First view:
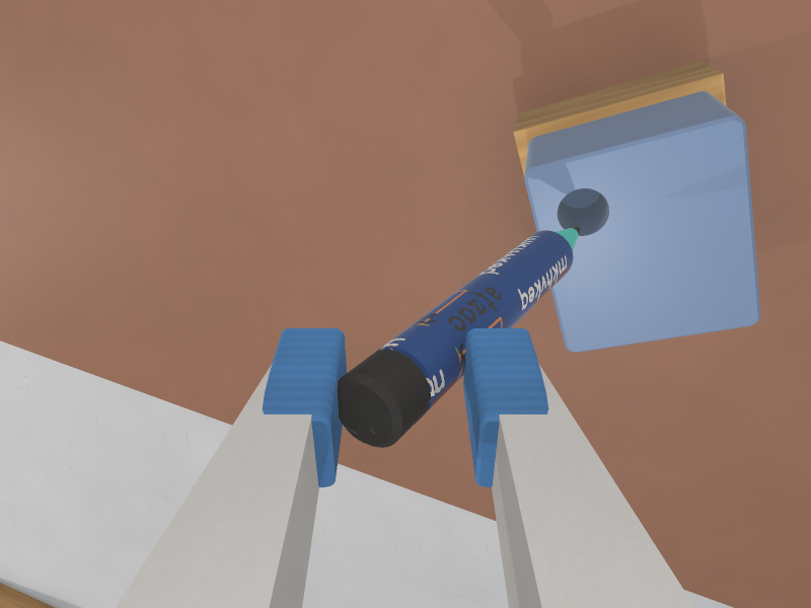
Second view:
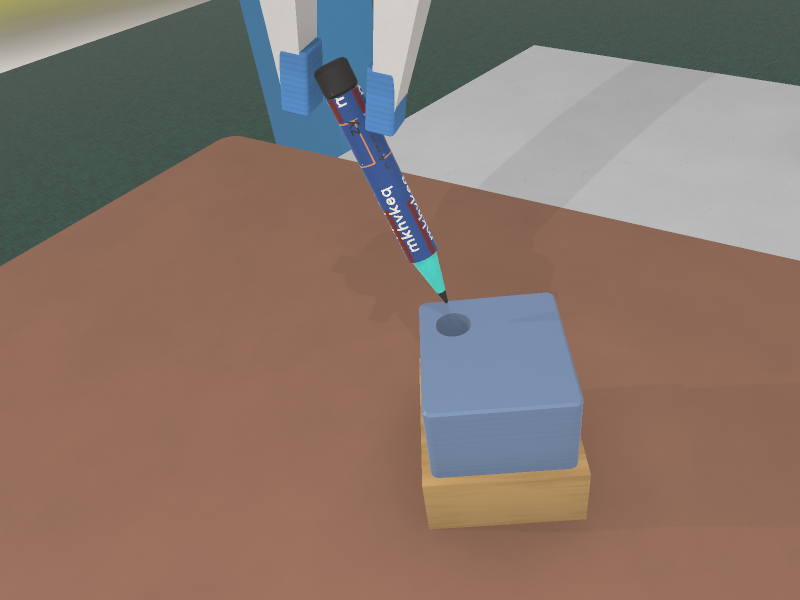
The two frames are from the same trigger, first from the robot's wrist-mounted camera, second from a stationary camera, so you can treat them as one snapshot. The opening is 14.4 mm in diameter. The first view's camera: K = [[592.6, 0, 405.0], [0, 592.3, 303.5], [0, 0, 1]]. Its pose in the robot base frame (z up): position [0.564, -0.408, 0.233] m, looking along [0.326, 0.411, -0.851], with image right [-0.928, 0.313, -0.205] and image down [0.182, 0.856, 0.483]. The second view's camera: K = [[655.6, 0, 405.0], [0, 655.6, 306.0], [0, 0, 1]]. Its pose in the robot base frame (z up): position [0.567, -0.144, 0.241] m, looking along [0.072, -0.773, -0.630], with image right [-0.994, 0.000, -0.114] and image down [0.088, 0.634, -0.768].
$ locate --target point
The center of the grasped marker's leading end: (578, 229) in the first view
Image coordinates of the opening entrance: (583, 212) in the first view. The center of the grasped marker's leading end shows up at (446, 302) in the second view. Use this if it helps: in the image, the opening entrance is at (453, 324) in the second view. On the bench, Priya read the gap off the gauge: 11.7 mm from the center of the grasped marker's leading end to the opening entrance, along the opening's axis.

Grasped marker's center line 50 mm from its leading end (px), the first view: (501, 294)
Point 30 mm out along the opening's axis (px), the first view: (589, 256)
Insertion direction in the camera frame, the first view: [0.20, -0.48, 0.85]
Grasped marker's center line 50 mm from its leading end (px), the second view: (392, 192)
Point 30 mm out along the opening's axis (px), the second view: (447, 264)
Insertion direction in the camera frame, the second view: [0.11, 0.77, 0.63]
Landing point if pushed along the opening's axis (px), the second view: (448, 324)
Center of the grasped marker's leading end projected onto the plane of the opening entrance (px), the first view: (576, 213)
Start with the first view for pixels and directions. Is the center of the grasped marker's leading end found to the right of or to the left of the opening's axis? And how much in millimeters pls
Left, 1.8 mm
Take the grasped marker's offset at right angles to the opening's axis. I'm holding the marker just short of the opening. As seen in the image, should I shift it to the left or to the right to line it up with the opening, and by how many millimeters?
To the right, 1.8 mm
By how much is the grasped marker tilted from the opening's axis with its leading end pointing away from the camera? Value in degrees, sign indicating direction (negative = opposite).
+9
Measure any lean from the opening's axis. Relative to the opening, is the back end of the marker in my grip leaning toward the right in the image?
No
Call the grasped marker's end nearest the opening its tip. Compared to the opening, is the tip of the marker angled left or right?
Right.
